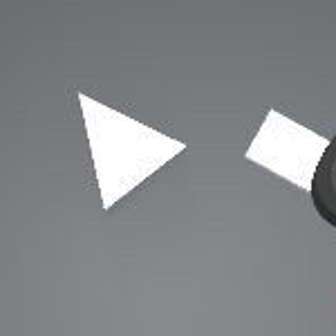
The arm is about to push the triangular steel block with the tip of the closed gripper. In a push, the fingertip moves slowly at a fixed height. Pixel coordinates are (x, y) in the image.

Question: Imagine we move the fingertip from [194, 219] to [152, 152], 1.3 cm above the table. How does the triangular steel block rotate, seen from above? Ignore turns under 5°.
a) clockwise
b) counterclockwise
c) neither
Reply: b
